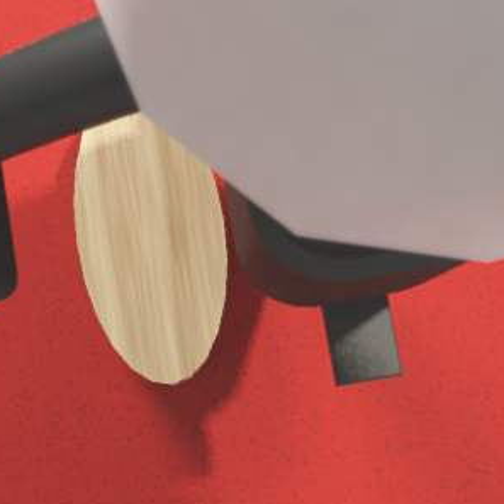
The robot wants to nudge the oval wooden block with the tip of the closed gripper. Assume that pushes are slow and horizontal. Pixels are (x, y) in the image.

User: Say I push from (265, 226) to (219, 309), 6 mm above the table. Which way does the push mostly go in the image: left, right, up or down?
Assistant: down

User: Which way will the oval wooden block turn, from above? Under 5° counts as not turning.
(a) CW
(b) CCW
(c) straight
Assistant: a
